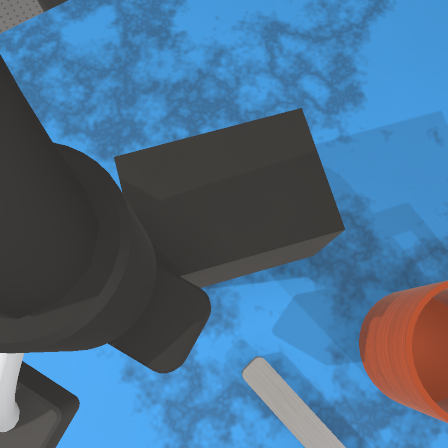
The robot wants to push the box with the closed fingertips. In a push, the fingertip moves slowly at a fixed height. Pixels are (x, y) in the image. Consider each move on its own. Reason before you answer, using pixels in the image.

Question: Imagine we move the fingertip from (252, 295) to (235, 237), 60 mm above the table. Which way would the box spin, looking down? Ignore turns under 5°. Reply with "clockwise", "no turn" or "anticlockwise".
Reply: Center of mass: (226, 212)
The line of the push goes through the center of mass.
That leaves almost no lever to turn it.
Answer: no turn

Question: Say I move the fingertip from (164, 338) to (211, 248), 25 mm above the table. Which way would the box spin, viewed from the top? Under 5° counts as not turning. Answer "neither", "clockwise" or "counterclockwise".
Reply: Center of mass: (226, 212)
The line of the push goes through the center of mass.
The fingertip meets that side 43° from head-on, so it slides along it, and the force ends up left of the center of mass.
That turns it clockwise.
Answer: clockwise
